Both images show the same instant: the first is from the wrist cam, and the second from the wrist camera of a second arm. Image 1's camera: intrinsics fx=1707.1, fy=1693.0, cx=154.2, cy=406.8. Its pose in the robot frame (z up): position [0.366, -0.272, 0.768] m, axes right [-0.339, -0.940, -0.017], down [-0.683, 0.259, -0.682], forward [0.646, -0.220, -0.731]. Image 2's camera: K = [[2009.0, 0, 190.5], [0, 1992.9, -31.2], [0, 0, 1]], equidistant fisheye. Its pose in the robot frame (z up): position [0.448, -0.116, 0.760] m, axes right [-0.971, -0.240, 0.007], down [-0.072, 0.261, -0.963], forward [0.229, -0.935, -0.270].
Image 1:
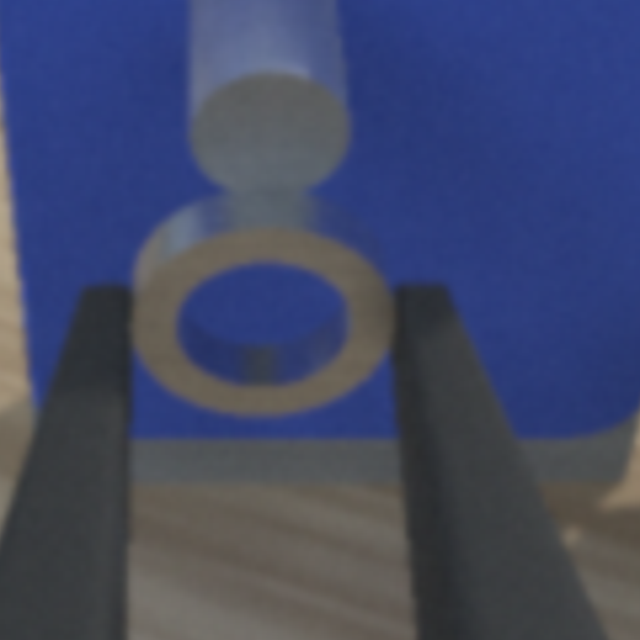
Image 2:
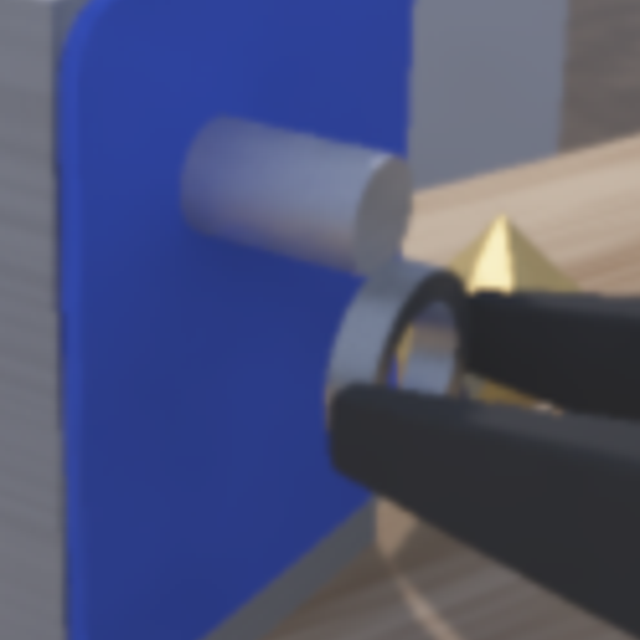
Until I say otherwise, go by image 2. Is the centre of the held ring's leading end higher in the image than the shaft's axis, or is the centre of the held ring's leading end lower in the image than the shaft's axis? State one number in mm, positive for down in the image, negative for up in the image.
16

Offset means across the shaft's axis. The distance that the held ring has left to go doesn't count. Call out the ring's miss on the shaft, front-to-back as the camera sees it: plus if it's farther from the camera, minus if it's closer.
+8 mm

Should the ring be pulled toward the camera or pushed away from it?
pulled

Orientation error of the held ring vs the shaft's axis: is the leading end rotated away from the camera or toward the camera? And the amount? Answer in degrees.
toward, 0.1°

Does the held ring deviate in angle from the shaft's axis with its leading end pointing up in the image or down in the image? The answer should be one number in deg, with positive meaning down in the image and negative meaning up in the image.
0.1
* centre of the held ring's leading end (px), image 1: (261, 284)
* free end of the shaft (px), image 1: (269, 136)
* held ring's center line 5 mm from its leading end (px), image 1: (262, 320)
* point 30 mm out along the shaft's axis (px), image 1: (283, 379)
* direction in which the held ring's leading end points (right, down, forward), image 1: [0.01, -0.73, 0.68]
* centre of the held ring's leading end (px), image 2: (377, 359)
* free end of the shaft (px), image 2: (383, 216)
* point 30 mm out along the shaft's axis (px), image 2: (632, 277)
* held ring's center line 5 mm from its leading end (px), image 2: (415, 370)
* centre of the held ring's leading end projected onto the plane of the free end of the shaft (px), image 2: (376, 359)
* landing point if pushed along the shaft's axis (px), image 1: (261, 283)
